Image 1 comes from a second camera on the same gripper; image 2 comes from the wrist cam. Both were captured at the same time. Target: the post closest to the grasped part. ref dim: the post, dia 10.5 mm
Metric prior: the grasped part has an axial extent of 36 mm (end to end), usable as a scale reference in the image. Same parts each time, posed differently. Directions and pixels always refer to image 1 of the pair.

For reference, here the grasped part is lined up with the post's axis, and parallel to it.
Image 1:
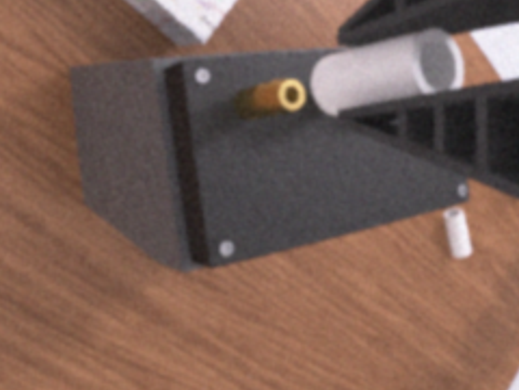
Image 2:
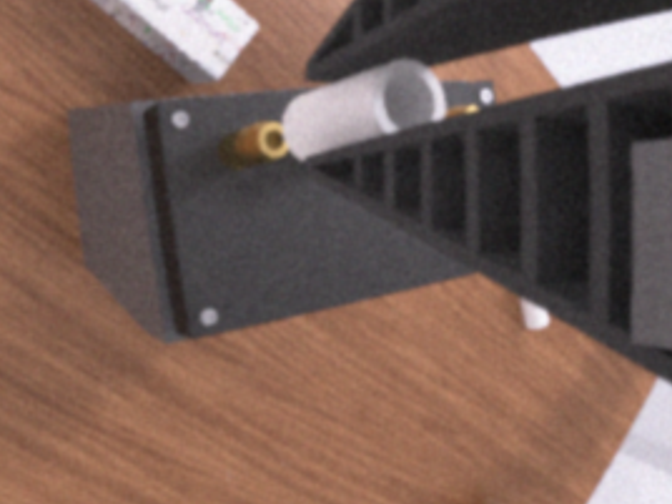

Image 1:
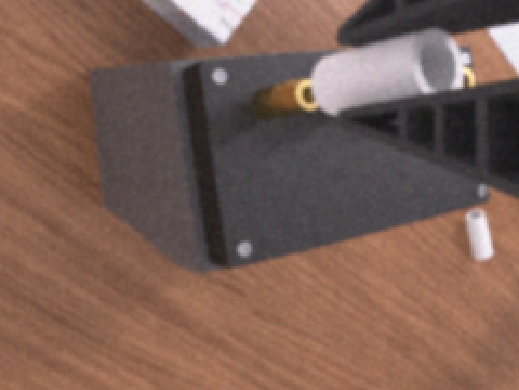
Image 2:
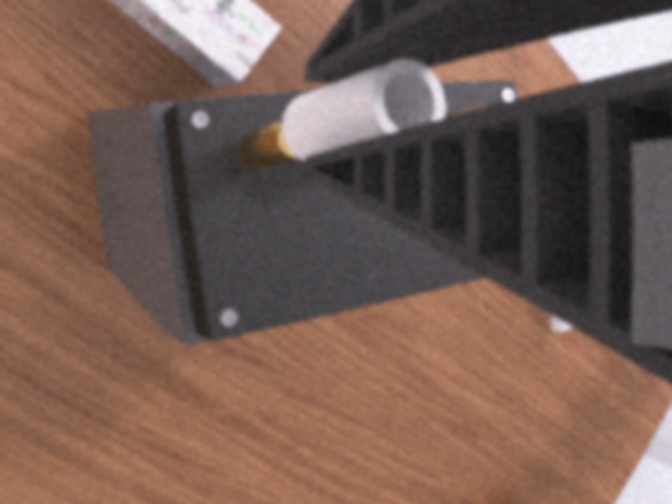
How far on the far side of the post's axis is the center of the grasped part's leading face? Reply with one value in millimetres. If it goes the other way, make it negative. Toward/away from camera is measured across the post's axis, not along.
-3.1
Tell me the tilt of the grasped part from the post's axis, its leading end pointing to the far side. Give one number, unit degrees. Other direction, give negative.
-1.9
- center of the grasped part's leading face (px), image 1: (336, 85)
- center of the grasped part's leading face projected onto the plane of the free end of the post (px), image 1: (299, 94)

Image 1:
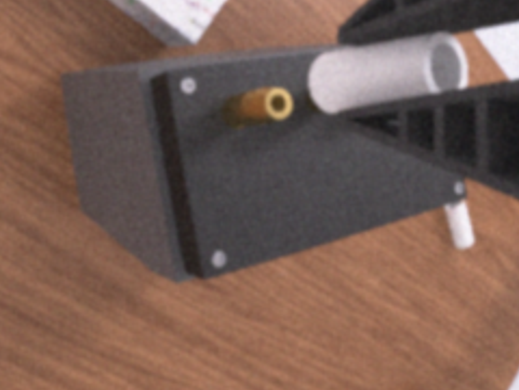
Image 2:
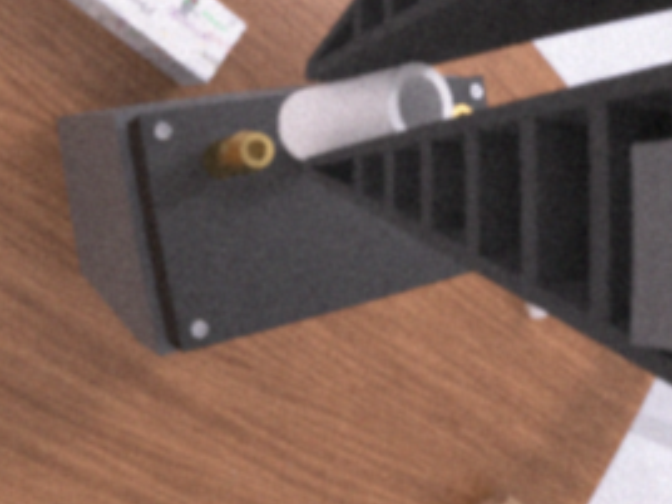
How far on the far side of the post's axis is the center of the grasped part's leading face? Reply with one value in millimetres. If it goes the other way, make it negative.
4.4
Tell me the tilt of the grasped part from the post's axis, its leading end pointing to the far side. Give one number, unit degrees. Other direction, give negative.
-6.2
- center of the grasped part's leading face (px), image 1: (331, 83)
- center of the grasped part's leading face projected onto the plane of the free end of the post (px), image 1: (290, 92)

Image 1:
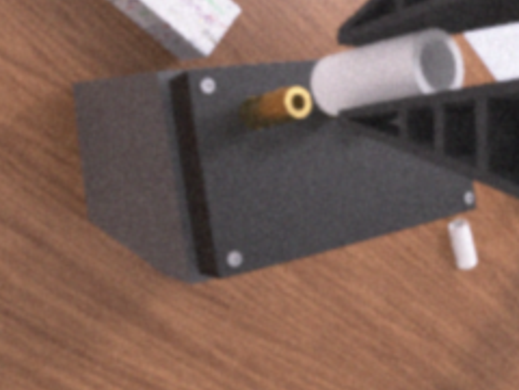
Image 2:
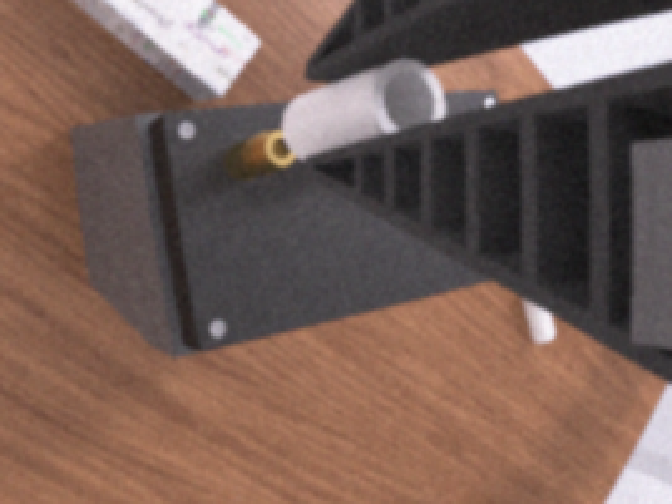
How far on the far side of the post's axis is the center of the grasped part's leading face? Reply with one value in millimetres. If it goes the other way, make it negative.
-1.0
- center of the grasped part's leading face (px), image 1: (336, 85)
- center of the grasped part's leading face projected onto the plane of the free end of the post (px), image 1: (293, 96)

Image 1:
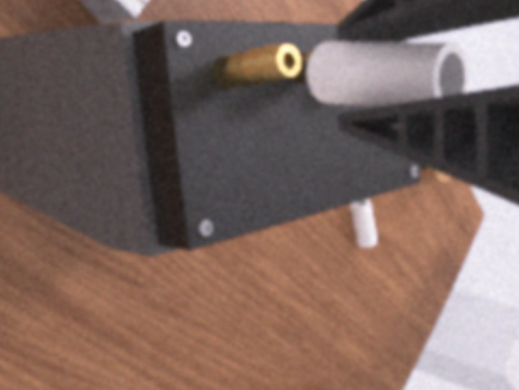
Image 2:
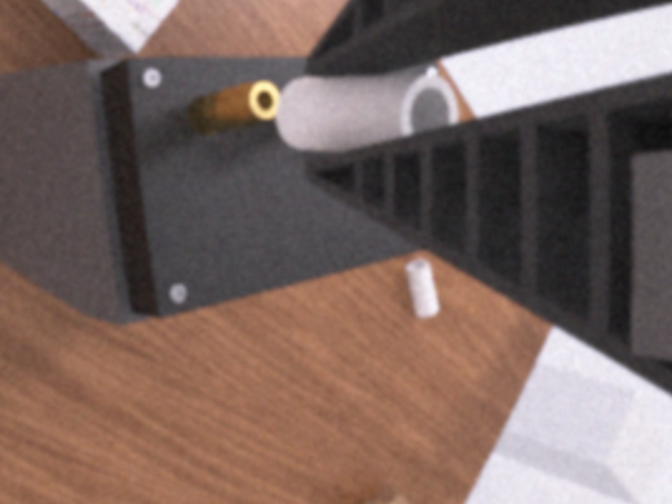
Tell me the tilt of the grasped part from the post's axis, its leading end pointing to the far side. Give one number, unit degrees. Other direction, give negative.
2.5
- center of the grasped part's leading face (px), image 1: (327, 72)
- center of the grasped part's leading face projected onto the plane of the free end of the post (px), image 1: (291, 78)
